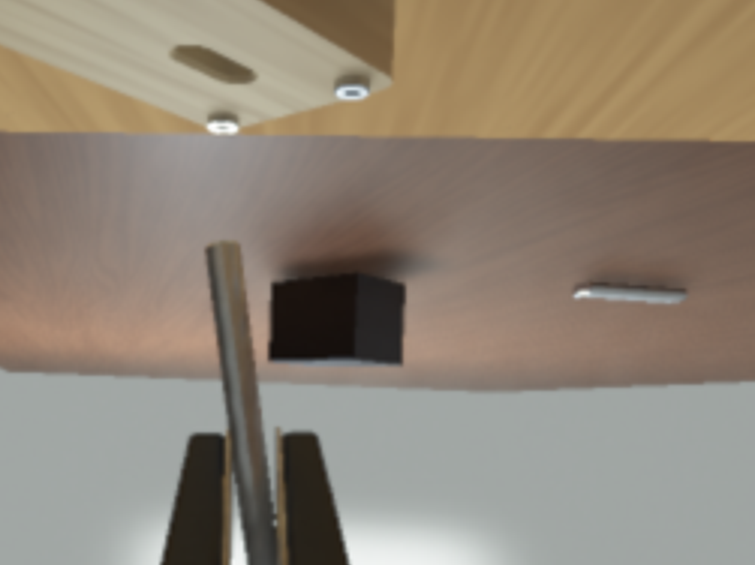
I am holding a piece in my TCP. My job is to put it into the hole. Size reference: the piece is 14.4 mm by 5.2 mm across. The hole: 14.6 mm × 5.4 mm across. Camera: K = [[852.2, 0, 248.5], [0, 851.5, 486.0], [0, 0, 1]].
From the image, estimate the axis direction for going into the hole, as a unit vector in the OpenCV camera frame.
[0.04, -1.00, -0.08]
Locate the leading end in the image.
(223, 249)
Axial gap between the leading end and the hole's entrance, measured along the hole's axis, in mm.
27.2 mm
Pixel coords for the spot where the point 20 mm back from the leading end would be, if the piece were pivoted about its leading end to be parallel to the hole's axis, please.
(218, 382)
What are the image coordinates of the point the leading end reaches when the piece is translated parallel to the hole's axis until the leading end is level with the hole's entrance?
(229, 63)
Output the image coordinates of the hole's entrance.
(214, 65)
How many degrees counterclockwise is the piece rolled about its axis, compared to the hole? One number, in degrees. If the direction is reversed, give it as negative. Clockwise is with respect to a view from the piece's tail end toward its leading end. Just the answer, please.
-41
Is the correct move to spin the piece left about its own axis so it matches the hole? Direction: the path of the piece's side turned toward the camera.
Yes
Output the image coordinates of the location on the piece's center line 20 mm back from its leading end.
(240, 381)
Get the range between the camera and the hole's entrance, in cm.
14.2 cm
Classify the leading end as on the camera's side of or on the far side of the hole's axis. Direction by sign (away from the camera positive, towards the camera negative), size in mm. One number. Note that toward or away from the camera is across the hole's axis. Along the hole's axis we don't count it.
-1.1
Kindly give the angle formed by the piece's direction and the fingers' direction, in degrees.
54
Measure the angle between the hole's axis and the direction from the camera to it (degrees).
69
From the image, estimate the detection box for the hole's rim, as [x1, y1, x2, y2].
[174, 47, 252, 82]
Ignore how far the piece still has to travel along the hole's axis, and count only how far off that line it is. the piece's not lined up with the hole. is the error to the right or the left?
to the right
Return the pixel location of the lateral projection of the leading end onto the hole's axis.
(208, 250)
